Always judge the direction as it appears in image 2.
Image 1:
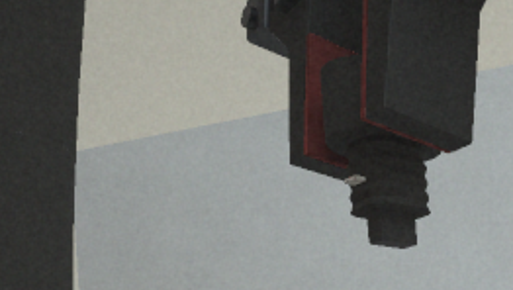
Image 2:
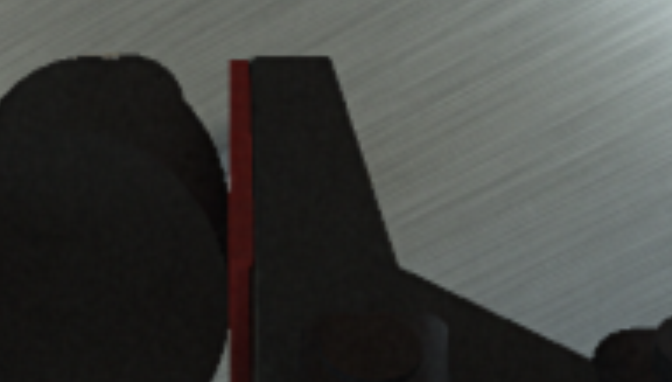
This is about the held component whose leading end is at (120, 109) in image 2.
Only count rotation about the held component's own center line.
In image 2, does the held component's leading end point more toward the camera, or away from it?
away
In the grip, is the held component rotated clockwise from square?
no
